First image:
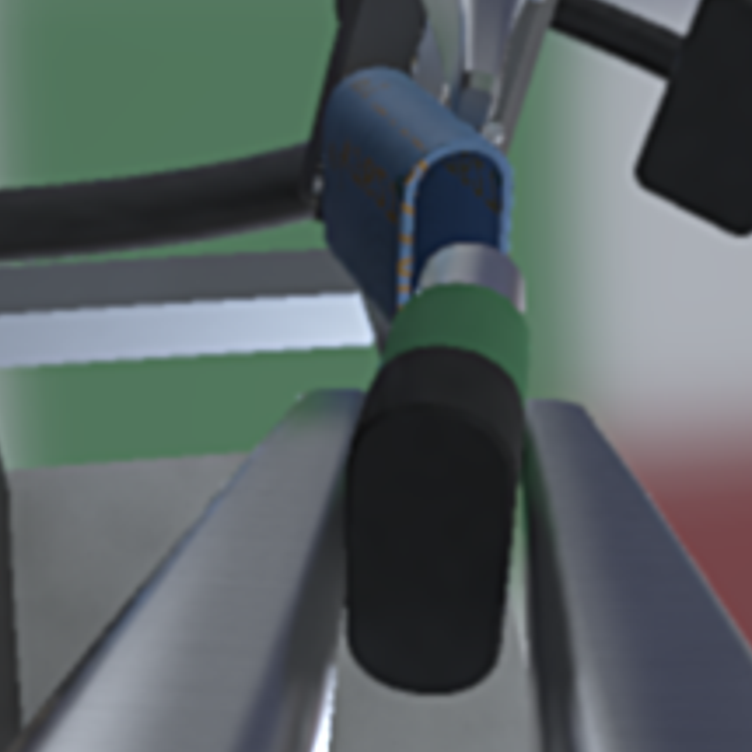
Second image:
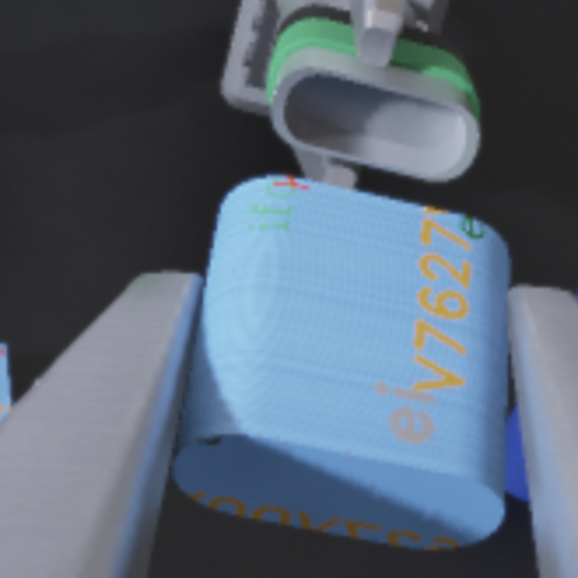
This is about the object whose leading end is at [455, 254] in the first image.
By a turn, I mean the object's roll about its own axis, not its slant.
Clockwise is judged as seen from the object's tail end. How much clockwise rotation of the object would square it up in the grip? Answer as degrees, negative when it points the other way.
-13

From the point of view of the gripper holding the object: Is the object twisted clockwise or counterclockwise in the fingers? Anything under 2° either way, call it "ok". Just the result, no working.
clockwise

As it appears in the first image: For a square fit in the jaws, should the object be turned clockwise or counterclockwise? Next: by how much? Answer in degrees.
clockwise, 13°

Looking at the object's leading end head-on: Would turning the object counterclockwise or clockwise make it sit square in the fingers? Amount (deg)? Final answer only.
clockwise, 13°
